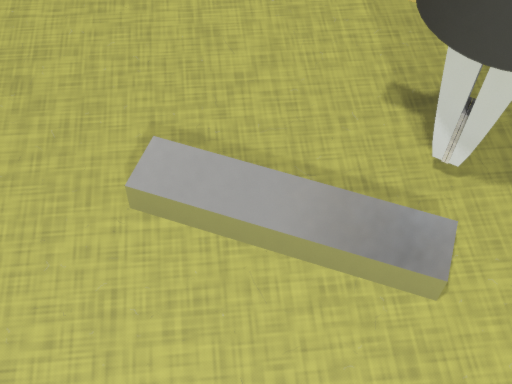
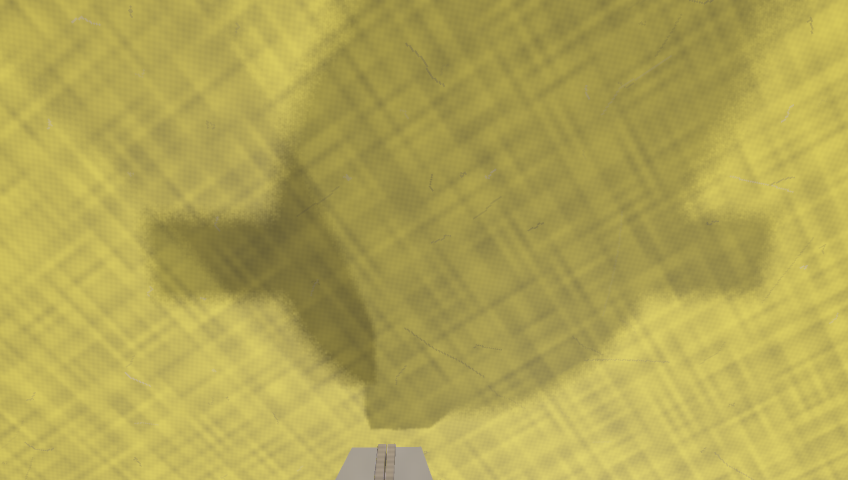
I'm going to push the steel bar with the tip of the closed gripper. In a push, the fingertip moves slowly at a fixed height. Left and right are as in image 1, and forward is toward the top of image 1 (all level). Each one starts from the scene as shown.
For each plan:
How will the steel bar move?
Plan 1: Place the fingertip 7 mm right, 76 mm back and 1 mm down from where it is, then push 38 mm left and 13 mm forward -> It slides along with almost no turn.
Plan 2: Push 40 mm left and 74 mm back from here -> It slides, and turns clockwise by about 30° (seen from above).
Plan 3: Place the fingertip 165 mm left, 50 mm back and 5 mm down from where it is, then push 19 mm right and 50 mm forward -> It slides, and turns clockwise by about 20° (seen from above).
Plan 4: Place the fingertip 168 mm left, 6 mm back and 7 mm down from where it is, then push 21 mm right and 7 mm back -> It slides along with almost no turn.
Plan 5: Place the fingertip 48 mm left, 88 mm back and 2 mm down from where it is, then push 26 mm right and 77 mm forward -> It slides, and turns counterclockwise by about 40° (seen from above).
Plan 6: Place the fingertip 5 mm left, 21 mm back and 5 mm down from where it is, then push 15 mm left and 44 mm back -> It slides, and turns clockwise by about 20° (seen from above).
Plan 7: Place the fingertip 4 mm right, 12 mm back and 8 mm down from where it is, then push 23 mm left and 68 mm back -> It slides, and turns clockwise by about 25° (seen from above).
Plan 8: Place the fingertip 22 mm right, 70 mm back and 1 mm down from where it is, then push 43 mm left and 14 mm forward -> It slides along with almost no turn.
